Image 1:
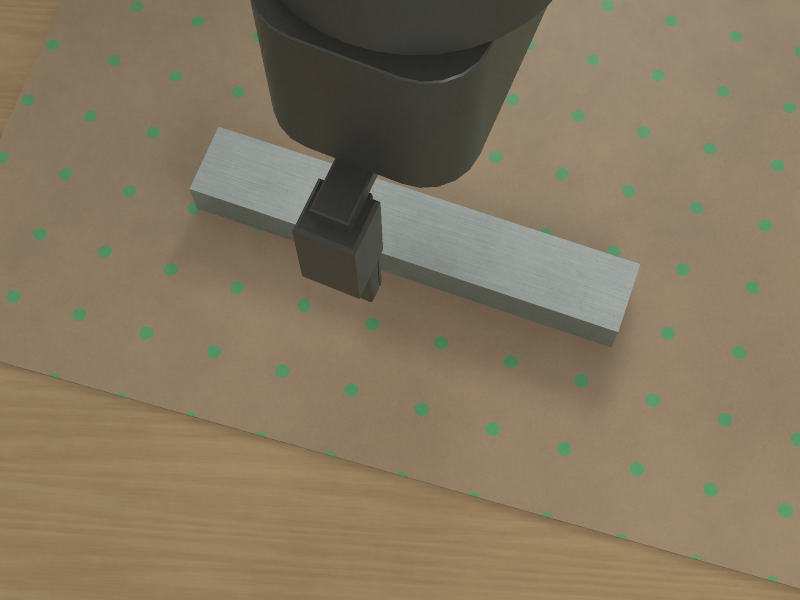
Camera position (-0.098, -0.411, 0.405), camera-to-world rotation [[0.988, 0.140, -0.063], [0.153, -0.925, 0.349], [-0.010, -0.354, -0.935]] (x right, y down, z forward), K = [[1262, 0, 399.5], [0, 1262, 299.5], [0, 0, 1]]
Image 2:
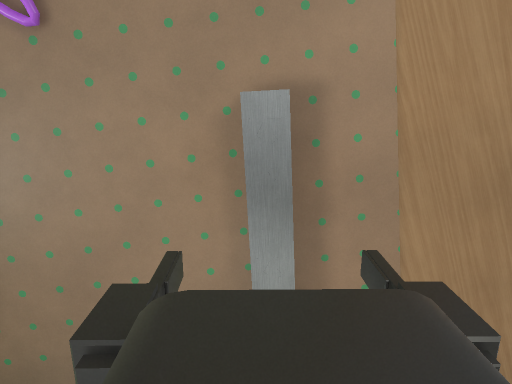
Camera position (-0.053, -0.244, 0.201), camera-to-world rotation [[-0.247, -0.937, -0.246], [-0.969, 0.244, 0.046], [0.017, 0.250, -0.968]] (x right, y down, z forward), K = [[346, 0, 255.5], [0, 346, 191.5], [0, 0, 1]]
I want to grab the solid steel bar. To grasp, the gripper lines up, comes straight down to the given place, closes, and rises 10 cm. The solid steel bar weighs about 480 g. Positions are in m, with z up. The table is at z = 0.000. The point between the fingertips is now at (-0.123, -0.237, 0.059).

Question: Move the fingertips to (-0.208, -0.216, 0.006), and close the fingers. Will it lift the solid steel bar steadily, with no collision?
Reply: No.

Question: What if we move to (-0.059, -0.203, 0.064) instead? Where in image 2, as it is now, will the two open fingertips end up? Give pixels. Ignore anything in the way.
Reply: (49, 143) and (253, 143)

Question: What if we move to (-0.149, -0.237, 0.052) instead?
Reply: (201, 304) and (365, 303)
